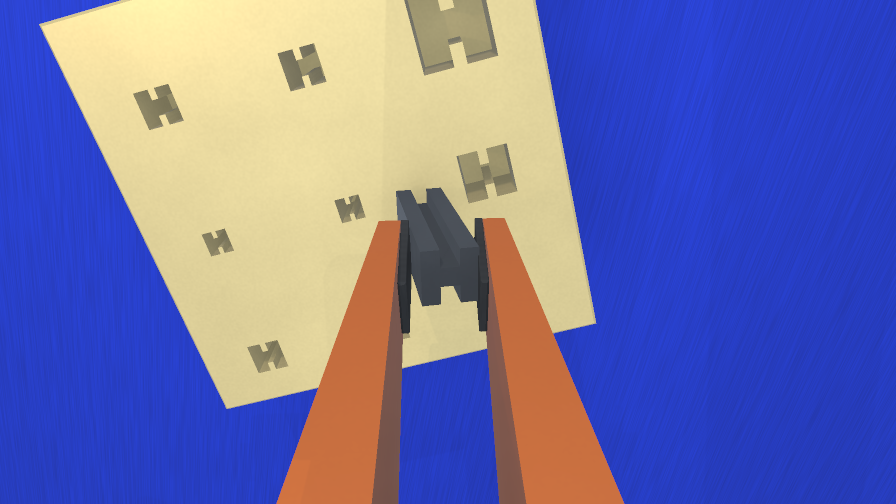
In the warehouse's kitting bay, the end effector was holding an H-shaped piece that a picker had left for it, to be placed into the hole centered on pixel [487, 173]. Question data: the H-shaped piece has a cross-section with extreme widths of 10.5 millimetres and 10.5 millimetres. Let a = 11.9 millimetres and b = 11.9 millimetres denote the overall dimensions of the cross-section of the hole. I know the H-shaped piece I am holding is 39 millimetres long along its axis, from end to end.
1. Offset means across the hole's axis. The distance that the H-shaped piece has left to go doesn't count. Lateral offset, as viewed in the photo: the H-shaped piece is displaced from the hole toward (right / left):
Left

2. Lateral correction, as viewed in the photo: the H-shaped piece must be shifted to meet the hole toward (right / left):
Right

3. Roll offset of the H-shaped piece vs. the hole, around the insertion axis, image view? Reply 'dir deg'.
cw 13

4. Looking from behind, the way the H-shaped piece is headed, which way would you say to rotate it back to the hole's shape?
Counterclockwise.

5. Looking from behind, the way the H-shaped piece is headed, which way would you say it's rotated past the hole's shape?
Clockwise.

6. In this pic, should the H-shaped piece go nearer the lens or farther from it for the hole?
Nearer

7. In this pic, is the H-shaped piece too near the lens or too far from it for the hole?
Too far

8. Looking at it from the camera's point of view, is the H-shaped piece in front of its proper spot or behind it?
behind

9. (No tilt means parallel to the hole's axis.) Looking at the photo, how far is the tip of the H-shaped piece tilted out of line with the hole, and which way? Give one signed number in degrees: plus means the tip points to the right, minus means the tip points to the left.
-9°

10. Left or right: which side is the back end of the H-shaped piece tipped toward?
Right

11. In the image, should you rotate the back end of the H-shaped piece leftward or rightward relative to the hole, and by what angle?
Leftward, 9°
